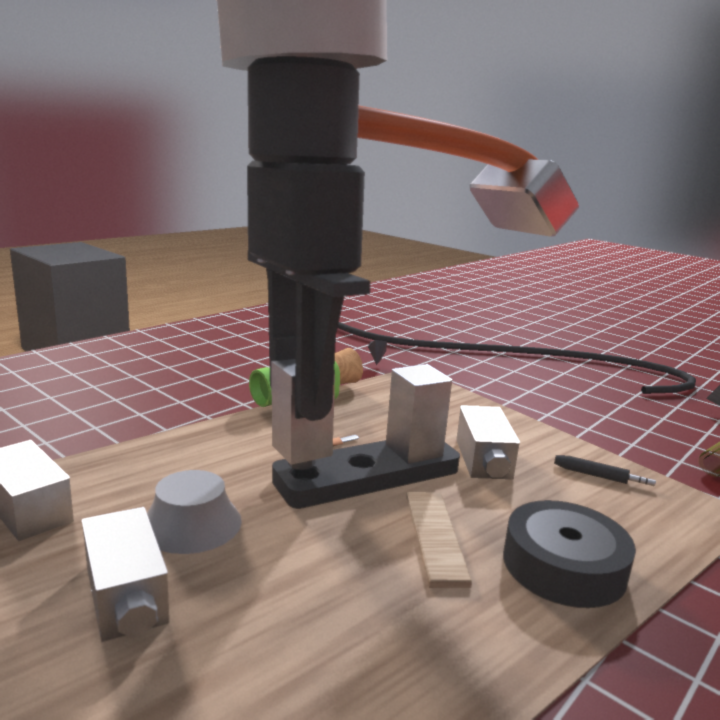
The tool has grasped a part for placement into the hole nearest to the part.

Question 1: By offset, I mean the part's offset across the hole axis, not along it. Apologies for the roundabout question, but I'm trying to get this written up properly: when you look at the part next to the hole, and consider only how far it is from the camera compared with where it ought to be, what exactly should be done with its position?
Move it closer to the camera
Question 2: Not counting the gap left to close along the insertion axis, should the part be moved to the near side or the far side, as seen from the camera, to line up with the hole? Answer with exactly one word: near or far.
near
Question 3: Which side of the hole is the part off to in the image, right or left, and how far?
Left, 2.0 mm
